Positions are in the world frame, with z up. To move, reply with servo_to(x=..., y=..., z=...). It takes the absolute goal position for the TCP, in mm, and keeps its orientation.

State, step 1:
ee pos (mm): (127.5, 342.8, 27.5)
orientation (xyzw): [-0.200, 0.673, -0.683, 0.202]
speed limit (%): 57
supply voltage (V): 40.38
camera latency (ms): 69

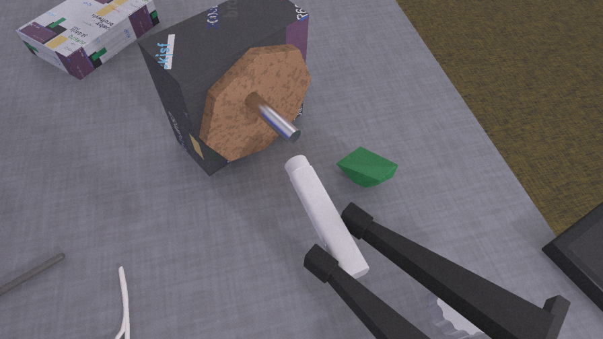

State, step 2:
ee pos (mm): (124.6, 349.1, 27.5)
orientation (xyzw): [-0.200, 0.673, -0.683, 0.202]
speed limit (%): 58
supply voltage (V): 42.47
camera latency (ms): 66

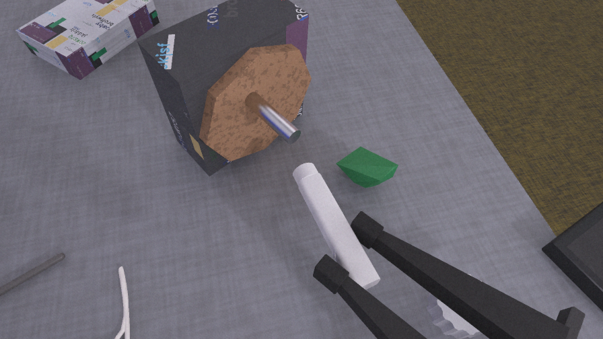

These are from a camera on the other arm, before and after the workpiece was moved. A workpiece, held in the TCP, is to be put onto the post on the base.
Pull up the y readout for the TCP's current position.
349.1 mm
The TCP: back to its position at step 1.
servo_to(x=127.5, y=342.8, z=27.5)
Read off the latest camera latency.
66 ms
